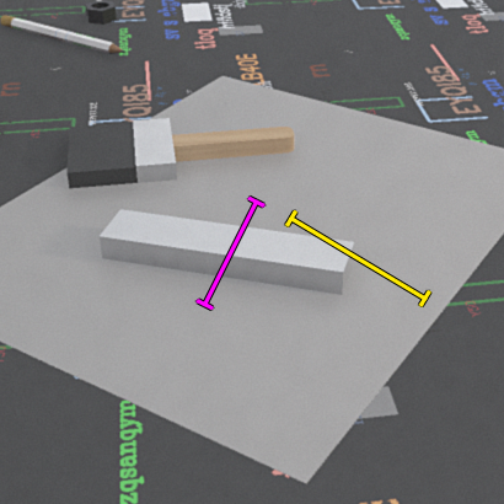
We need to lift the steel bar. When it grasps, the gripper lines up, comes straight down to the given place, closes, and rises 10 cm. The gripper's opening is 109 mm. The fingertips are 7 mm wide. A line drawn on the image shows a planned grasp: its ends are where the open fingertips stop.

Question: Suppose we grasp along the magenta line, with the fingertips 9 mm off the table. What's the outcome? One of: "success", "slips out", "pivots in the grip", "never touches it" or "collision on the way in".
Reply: success
